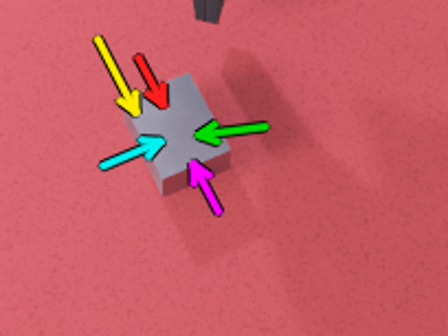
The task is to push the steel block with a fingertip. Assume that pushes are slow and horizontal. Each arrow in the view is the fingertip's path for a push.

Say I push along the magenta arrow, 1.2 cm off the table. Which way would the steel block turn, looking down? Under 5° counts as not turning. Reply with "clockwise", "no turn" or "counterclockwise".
no turn
